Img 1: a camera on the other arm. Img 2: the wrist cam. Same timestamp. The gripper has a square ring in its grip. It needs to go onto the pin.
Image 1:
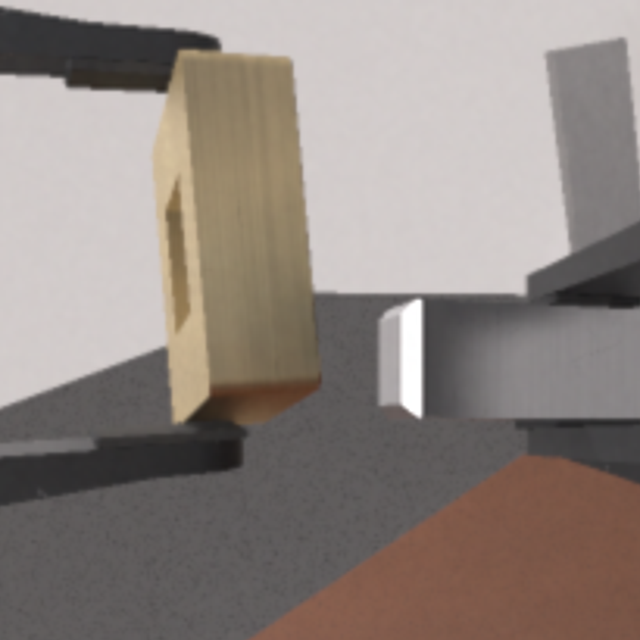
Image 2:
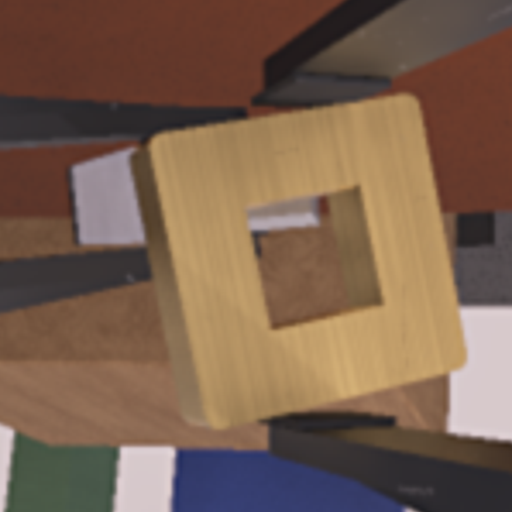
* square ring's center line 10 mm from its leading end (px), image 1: [200, 258]

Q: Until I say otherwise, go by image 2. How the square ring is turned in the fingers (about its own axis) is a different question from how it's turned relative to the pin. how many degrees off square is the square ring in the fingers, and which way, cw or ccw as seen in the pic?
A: 11° ccw

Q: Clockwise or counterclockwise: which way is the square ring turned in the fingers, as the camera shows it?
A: counterclockwise

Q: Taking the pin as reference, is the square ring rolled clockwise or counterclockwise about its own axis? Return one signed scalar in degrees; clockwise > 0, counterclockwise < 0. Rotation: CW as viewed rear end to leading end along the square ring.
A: -5
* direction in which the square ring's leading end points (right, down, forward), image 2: [-0.36, 0.02, 0.93]
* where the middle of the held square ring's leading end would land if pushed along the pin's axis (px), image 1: [400, 266]

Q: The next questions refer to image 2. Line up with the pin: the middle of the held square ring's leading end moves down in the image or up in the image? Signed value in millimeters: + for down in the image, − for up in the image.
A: -13.3

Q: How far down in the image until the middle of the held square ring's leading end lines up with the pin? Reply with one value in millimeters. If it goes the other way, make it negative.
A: -13.3
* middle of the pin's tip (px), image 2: [272, 178]

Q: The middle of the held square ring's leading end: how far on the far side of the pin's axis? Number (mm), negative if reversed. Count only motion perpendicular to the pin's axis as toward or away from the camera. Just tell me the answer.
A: -5.1
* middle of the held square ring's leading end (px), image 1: [276, 258]

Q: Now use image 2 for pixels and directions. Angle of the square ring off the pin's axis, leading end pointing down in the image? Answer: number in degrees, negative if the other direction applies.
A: 4

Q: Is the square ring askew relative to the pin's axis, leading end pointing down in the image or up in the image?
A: down
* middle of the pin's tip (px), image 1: [390, 361]
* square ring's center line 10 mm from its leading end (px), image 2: [308, 258]
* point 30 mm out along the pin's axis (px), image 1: [175, 355]

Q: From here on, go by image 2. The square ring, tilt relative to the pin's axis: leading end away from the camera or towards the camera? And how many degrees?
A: 0°
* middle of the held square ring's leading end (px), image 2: [285, 262]
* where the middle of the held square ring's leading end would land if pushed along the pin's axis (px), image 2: [248, 261]
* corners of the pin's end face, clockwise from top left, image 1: [378, 321], [402, 313], [402, 403], [378, 405]

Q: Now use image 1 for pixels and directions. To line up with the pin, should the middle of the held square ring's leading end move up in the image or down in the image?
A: down

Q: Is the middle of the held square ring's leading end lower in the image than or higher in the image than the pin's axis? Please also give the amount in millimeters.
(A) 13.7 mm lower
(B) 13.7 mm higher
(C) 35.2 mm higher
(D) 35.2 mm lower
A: B
